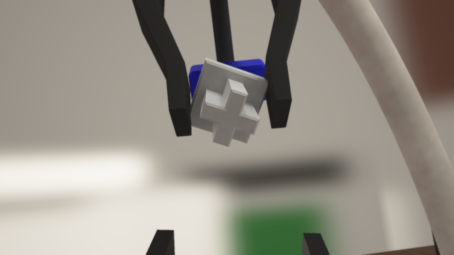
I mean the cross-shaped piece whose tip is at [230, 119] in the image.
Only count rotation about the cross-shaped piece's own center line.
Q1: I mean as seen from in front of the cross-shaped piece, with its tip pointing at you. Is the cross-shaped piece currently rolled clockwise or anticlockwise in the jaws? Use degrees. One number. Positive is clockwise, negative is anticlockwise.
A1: 23
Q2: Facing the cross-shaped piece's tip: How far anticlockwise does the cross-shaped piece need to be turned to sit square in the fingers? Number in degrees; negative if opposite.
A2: 23
